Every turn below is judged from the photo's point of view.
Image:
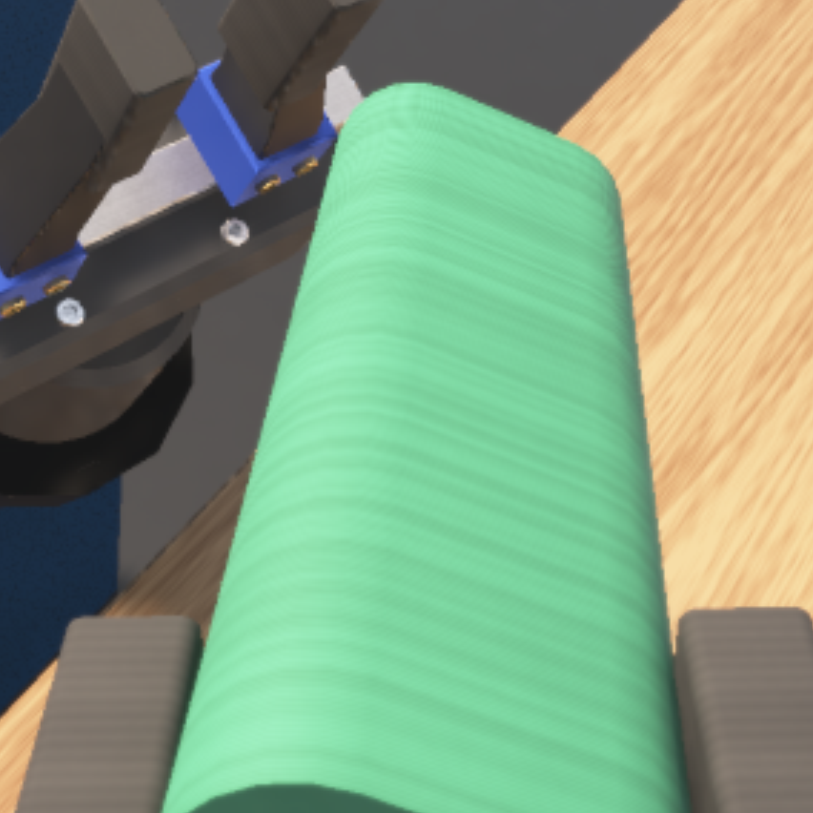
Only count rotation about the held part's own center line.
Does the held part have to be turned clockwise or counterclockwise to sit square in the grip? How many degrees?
Counterclockwise, 23°
